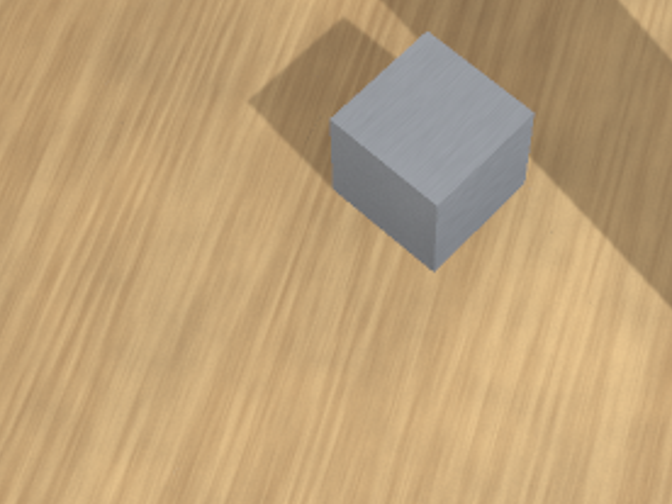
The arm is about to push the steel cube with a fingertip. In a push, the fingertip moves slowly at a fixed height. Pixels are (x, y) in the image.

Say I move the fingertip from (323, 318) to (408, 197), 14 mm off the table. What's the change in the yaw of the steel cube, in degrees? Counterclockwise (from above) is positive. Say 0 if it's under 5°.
0
